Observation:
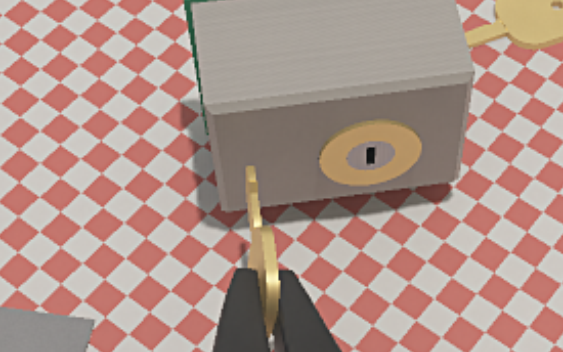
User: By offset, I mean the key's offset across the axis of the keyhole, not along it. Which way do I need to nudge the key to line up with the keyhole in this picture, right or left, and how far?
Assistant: Right, 32 mm

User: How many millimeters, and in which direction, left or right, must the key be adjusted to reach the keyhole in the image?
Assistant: 32 mm, right

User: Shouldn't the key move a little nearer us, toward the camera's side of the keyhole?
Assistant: No

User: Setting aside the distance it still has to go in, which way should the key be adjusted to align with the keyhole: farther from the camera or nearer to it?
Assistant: Farther
